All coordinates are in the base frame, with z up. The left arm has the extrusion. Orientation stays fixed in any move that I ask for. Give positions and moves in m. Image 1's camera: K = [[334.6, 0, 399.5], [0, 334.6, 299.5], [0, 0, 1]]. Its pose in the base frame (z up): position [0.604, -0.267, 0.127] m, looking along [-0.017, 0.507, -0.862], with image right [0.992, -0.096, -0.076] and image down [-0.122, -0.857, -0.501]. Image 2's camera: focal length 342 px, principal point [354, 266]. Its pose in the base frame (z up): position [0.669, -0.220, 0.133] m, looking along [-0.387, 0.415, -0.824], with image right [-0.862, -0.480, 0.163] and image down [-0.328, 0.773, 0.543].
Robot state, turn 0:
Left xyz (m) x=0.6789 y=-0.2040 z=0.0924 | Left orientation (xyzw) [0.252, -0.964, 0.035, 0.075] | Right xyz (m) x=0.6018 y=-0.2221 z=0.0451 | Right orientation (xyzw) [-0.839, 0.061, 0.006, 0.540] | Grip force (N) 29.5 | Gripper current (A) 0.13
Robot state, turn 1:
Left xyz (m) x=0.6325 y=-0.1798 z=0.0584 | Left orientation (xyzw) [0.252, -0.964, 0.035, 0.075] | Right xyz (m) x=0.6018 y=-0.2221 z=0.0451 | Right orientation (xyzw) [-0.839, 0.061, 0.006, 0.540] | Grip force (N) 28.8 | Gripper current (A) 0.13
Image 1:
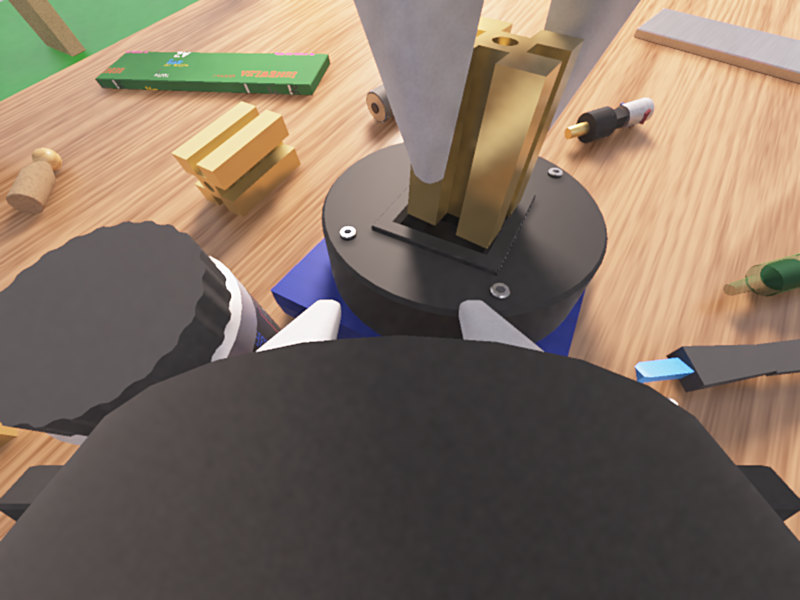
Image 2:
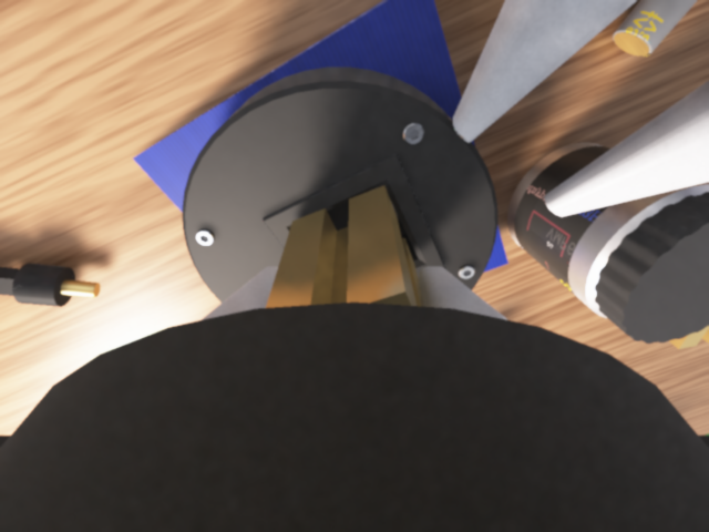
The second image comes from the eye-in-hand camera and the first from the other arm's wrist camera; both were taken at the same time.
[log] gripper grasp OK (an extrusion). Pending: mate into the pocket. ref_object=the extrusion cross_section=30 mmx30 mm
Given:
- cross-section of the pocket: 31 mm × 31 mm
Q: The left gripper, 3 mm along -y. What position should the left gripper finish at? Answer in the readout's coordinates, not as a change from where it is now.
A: x=0.6325 y=-0.1828 z=0.0584

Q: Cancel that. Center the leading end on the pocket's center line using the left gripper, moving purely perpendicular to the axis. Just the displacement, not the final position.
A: x=-0.0023 y=0.0017 z=0.0000

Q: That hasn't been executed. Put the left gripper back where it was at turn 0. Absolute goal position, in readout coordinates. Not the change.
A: x=0.6789 y=-0.2040 z=0.0924
